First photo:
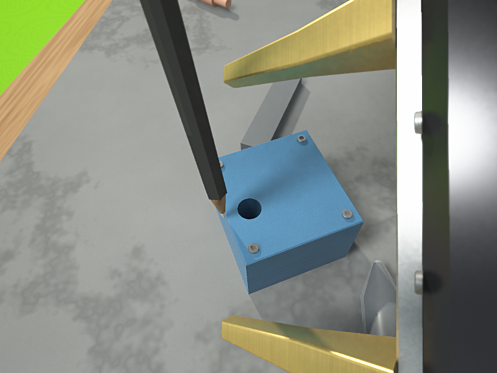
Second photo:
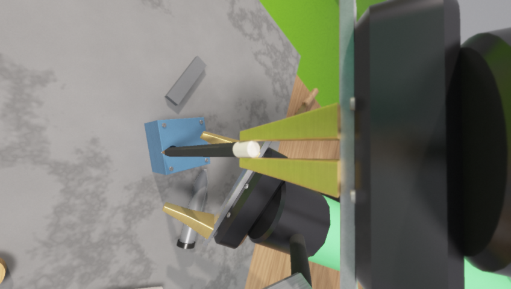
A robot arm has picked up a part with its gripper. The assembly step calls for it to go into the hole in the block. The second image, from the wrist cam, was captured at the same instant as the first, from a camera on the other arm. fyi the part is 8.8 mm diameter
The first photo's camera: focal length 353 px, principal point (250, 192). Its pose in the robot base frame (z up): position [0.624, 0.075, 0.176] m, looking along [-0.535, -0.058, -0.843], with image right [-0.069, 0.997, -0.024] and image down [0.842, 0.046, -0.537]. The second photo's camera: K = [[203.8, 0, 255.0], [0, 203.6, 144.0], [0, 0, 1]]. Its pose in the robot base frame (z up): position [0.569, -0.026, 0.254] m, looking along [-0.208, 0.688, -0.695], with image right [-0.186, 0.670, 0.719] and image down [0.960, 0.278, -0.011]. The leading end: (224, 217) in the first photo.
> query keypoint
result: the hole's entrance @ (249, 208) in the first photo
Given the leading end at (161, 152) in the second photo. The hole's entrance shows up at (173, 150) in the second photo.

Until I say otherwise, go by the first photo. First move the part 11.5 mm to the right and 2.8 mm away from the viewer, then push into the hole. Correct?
Not yet. Tilt the part's tail end 3 degrees to the right, pivoting on its leading end. Then make that move, and slide it straight in.
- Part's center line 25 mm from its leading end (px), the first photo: (214, 184)
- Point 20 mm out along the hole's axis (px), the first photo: (248, 183)
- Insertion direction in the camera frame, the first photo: [0.02, 0.54, 0.84]
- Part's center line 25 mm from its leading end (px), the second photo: (170, 152)
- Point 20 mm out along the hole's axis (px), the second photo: (181, 150)
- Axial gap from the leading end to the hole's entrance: 0.2 mm
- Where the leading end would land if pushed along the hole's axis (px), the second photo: (161, 152)
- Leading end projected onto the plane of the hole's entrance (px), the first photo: (224, 217)
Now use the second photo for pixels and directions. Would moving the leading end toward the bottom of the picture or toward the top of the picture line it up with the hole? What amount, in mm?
2.4 mm up
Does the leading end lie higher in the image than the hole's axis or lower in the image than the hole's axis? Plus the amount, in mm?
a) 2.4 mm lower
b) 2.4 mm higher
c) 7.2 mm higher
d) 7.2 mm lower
a
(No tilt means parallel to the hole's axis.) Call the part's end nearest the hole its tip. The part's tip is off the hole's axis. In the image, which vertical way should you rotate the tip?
Up
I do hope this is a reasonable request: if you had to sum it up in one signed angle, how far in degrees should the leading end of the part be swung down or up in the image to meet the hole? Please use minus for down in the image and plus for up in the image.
+2°
